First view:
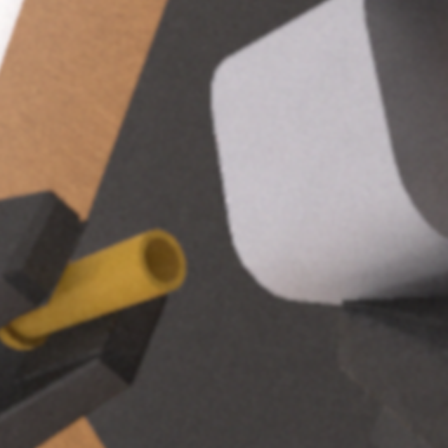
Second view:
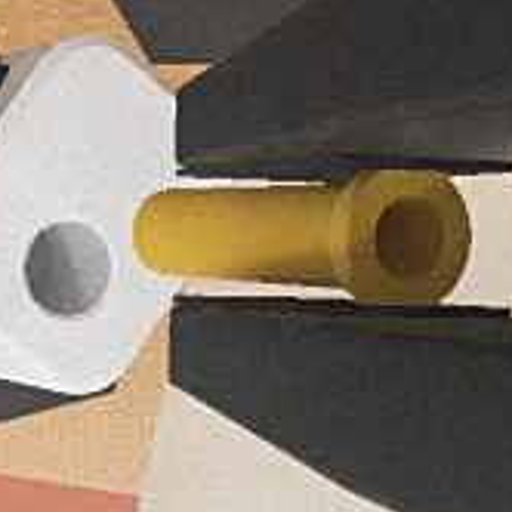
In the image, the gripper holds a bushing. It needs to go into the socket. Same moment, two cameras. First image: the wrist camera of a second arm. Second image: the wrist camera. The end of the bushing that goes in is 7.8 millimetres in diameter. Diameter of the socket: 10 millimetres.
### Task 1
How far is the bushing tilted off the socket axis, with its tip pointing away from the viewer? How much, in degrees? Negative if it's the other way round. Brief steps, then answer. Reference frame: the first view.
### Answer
Tip at (162, 260)
20 mm back along its center line: (65, 296)
If it were straight, that would be at (65, 300)
The difference has a component of 1.3 px away from the viewer
At about 5.51 px/mm, that's 1.3 / 5.51 = 0.2 mm
Its back end leans asin(0.2 / 20) = 1° that way, so its tip points toward the viewer
=> -1

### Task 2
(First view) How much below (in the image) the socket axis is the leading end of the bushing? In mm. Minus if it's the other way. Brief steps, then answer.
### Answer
Tip at (162, 260), socket at (283, 170)
Gap along the axis ≈ 22.8 mm
Pushed straight in, it lands at (300, 202)
Its miss has a component of 37.1 px toward the bottom of the picture
Scale that way ≈ 9.16 px/mm
Offset = 37.1 / 9.16 = 4.1 mm
=> 4.1

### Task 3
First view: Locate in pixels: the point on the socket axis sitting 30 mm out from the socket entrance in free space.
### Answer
(110, 247)

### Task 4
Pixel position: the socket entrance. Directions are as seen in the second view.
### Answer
(71, 268)

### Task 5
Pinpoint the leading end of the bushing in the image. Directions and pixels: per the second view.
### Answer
(170, 232)

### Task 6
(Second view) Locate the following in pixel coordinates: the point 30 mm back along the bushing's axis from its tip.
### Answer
(400, 237)

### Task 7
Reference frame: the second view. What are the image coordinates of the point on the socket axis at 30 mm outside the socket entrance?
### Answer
(231, 276)

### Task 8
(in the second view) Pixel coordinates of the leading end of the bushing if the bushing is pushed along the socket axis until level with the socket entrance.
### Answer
(56, 232)
